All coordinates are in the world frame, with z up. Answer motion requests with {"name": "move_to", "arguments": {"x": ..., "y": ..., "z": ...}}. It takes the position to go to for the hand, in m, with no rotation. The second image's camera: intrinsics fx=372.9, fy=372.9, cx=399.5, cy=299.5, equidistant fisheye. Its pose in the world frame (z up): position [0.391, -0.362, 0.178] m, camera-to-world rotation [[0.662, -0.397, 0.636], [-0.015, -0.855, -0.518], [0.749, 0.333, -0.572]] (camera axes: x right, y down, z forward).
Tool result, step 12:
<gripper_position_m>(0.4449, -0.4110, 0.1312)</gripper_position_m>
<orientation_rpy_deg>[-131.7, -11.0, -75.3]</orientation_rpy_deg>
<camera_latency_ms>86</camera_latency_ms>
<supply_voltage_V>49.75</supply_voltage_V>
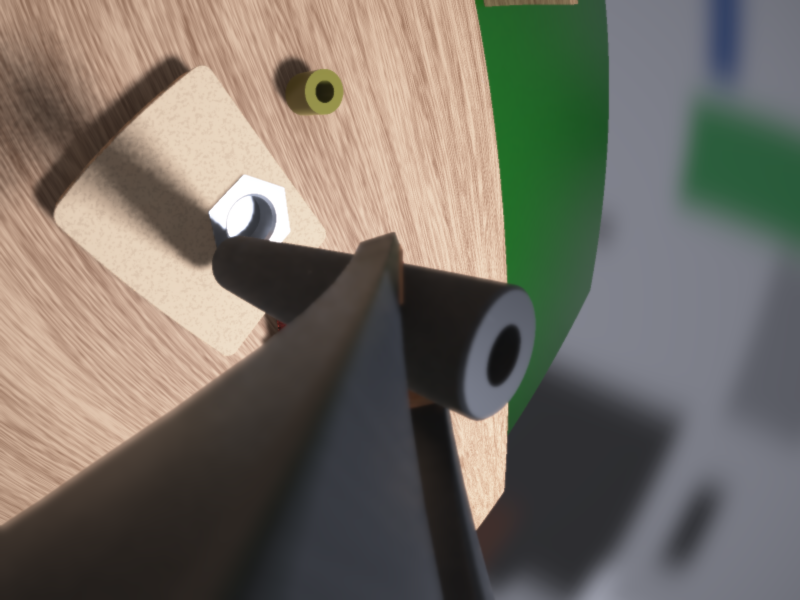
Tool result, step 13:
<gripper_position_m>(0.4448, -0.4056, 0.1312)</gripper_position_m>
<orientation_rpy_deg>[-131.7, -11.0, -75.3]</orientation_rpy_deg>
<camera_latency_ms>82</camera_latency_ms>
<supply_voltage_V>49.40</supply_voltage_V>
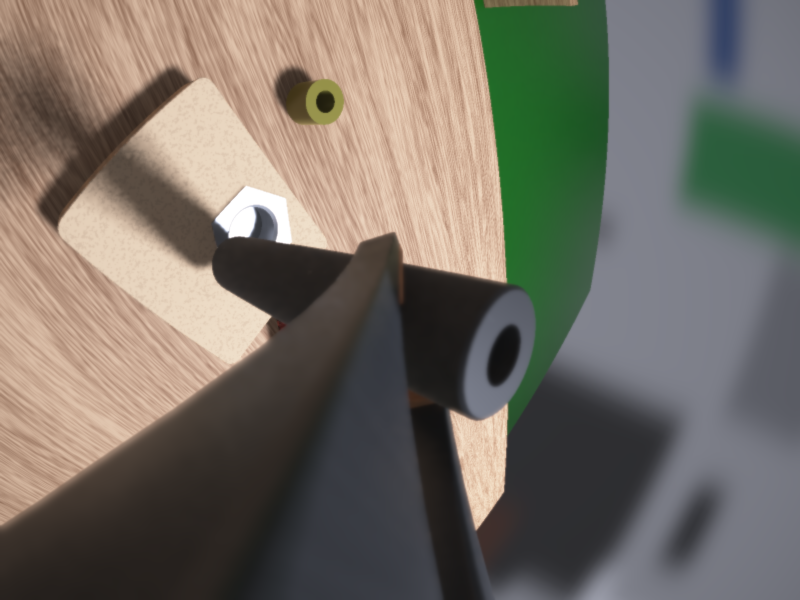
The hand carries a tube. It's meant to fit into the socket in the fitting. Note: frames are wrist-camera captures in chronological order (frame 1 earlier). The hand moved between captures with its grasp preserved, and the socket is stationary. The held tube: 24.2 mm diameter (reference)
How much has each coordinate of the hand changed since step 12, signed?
(-0.0001, 0.0054, 0.0000)
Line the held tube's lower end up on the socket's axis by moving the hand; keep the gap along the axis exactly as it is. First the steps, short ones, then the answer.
Now at (0.4448, -0.4056, 0.1312)
Move by (0.0177, 0.0048, 0.0000)
x: 0.4448 + 0.0177 = 0.4625
y: -0.4056 + 0.0048 = -0.4008
z: 0.1312 + 0.0000 = 0.1312
Answer: {"name": "move_to", "arguments": {"x": 0.4625, "y": -0.4008, "z": 0.1312}}
